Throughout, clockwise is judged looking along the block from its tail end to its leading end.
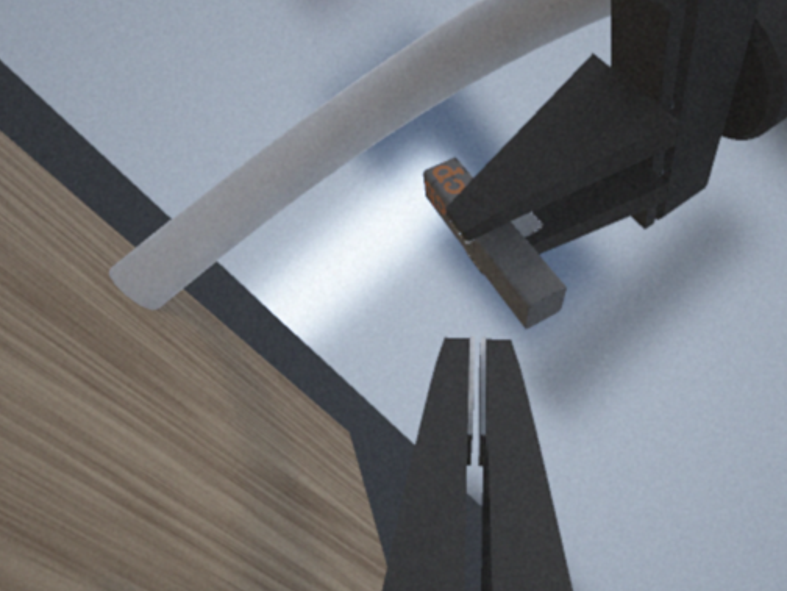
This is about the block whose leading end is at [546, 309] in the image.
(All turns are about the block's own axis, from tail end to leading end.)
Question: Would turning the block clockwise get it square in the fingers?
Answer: Yes
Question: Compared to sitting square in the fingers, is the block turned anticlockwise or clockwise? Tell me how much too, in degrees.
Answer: Anticlockwise, 16°
